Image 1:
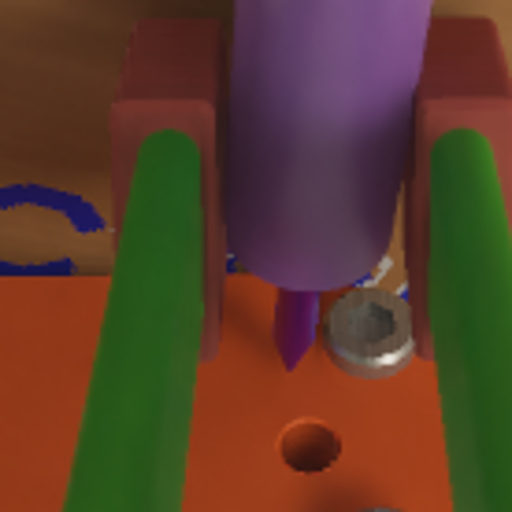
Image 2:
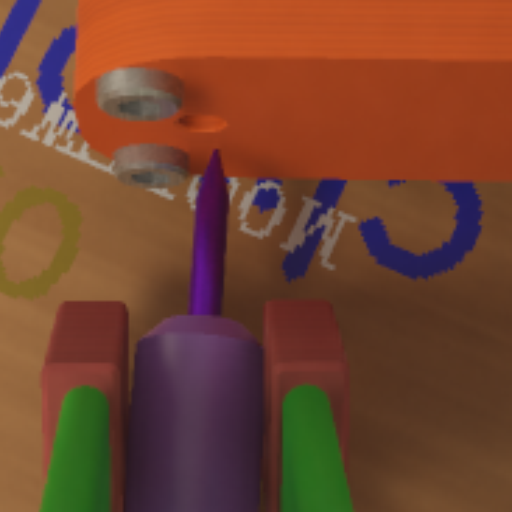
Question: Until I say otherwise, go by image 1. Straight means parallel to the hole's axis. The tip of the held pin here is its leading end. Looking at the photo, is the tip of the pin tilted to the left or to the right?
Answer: To the left.

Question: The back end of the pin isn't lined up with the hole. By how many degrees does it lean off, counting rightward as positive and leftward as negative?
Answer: +3°

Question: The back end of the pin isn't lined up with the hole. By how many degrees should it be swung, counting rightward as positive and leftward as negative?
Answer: -3°

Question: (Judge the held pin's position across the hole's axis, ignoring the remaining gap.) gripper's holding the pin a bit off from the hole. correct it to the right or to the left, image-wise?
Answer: to the right

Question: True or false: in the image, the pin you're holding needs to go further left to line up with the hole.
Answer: False

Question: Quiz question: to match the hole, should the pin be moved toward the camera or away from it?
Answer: Toward it

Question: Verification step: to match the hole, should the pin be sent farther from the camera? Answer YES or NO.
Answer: NO

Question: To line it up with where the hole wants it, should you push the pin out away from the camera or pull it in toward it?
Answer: Pull in
